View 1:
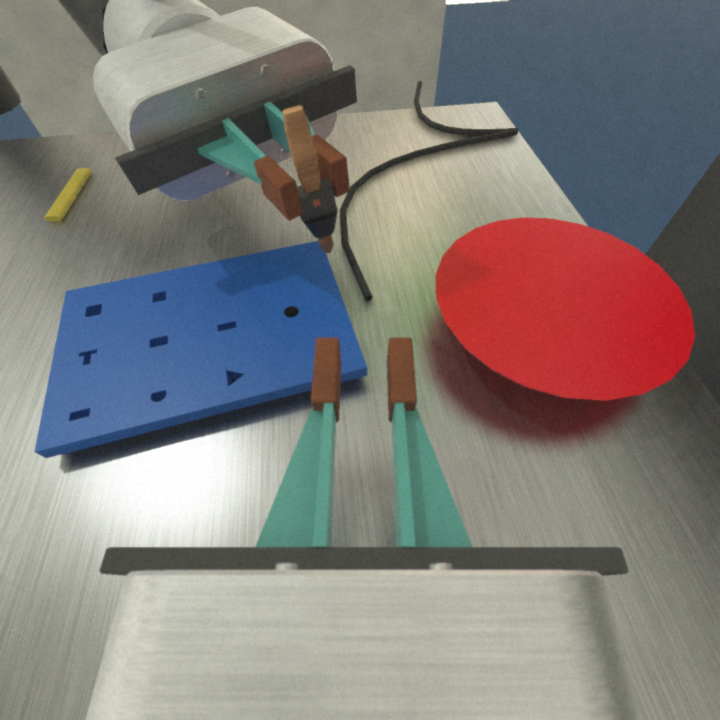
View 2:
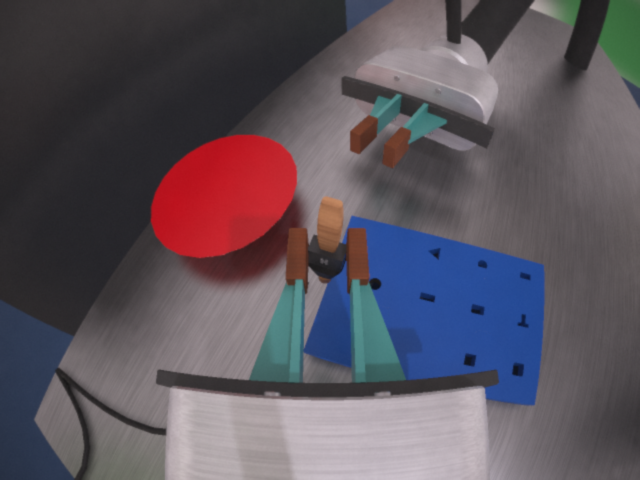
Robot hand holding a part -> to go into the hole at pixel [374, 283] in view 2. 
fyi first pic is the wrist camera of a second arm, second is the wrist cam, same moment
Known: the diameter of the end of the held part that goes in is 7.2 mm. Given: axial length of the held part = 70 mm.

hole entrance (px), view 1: (291, 311)
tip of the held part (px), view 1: (328, 251)
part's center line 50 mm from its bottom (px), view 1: (305, 161)
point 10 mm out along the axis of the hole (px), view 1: (288, 298)
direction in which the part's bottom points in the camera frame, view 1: [0.11, 0.51, 0.85]
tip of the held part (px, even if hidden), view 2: (324, 280)
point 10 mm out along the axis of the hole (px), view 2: (376, 277)
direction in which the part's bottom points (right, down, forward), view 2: [-0.04, 0.50, 0.87]
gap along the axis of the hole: 22 mm
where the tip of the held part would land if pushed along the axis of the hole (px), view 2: (327, 294)
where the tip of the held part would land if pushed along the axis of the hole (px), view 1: (331, 282)
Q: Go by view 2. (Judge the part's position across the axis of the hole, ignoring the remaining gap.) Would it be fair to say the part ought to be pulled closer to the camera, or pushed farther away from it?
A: pushed
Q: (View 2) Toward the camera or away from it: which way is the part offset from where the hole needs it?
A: Toward
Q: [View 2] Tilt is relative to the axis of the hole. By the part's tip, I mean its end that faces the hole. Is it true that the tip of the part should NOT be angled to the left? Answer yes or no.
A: yes
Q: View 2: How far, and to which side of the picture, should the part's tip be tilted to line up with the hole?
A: 7° to the right
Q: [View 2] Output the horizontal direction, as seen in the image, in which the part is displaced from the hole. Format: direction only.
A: left
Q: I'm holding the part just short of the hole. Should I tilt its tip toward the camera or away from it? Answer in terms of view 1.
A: Toward the camera.
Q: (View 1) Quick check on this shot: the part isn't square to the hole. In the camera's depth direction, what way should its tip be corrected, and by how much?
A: Toward the camera, 3°
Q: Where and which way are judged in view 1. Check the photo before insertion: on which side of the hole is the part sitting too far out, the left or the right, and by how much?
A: The right, 25 mm
